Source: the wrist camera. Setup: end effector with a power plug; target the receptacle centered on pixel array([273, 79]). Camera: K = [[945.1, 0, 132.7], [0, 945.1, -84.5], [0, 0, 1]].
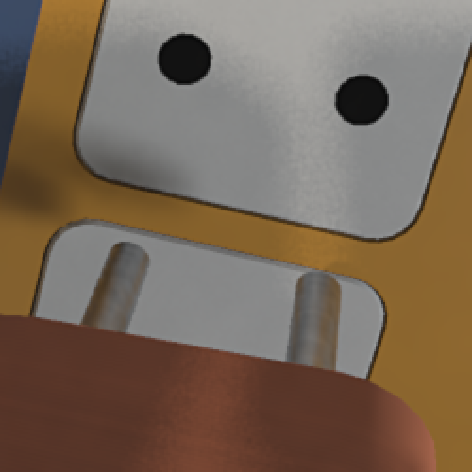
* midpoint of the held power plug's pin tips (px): (222, 270)
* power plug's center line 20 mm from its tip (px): (180, 443)
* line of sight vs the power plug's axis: 43°
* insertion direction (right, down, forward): [0.02, -0.18, 0.98]
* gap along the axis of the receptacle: 7 mm
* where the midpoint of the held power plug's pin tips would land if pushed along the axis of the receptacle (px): (217, 232)

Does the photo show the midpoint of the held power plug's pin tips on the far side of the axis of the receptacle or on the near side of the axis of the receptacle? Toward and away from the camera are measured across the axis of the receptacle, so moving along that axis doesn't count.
far side

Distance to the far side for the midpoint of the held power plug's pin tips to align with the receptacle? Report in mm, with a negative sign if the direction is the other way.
-16

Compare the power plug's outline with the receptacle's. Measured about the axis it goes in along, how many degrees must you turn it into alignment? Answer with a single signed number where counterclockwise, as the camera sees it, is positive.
-14 degrees

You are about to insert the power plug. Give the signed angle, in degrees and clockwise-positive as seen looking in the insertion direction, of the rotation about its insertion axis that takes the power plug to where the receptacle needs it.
+14°

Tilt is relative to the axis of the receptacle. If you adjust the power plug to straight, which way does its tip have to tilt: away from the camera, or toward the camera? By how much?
Away from the camera, 9 degrees

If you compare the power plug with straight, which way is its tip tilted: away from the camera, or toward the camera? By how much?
Toward the camera, 9 degrees

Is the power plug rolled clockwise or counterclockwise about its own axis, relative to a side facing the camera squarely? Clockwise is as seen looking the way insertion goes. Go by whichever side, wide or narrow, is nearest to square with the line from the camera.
counterclockwise
